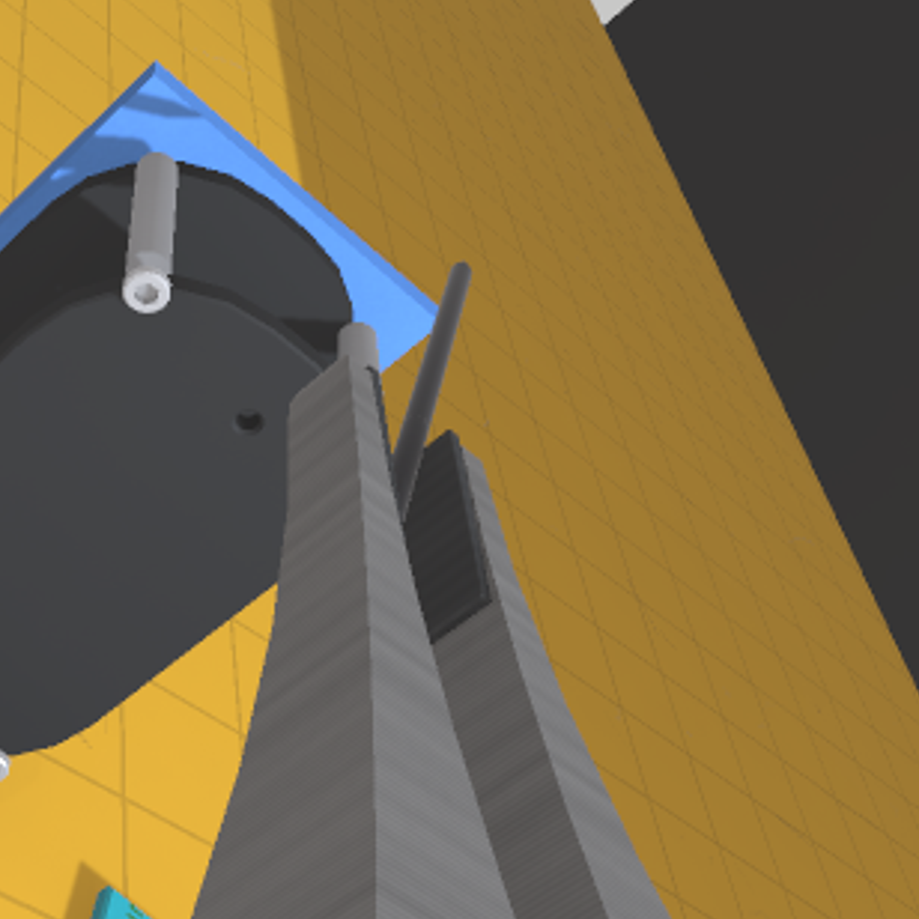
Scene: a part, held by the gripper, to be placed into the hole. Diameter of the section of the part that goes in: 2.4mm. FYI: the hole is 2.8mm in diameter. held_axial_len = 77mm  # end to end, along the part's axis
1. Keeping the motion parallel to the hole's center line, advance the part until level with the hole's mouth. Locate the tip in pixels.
(463, 261)
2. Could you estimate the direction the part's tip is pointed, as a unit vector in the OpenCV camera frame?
[0.21, -0.39, 0.90]
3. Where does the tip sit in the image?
(464, 262)
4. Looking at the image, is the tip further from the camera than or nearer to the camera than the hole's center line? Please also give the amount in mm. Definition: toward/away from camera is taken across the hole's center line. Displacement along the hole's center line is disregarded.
18.9 mm nearer
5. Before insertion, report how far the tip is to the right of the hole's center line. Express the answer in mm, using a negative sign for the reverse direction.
25.4
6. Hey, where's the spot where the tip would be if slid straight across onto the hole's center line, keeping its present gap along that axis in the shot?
(247, 423)
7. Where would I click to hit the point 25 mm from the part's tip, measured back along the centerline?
(439, 346)
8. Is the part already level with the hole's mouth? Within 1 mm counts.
yes
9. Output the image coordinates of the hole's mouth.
(247, 422)
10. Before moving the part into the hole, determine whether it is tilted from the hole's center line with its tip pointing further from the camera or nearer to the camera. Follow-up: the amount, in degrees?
13 degrees further
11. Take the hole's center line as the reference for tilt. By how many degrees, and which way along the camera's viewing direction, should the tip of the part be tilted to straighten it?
13° toward the camera
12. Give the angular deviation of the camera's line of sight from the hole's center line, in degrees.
36
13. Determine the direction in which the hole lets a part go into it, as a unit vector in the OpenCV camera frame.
[0.00, -0.58, 0.81]
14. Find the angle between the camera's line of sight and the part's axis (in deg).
19
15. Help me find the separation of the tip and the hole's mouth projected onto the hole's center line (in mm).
0.2
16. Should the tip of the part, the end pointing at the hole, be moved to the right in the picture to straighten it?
No
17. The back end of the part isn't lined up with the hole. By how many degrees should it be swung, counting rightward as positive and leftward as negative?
+10°
